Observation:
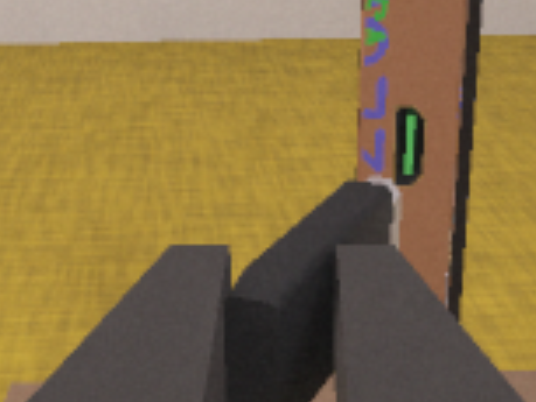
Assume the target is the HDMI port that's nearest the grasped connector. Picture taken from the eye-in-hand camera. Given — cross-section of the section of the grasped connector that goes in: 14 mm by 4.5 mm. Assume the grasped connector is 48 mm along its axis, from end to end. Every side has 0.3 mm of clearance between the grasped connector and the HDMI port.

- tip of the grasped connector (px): (385, 223)
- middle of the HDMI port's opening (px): (409, 146)
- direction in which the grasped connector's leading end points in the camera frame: [0.37, -0.34, 0.87]
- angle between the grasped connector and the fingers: 22°
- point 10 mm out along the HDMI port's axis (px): (404, 163)
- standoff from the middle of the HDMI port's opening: 39.4 mm
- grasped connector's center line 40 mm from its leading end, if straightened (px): (348, 347)
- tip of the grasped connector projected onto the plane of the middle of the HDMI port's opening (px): (408, 146)

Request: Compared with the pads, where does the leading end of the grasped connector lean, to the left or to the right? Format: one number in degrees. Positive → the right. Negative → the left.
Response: 22

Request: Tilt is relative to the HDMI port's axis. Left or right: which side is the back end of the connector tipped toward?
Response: Left

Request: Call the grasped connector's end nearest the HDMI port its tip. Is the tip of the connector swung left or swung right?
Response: It's swung right.

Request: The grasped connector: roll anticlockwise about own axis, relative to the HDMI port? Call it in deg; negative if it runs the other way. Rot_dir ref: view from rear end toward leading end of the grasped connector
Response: 1

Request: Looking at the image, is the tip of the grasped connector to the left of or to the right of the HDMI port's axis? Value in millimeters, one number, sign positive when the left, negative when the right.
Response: 0.1

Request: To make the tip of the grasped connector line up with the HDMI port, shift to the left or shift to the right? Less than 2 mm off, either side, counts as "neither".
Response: neither
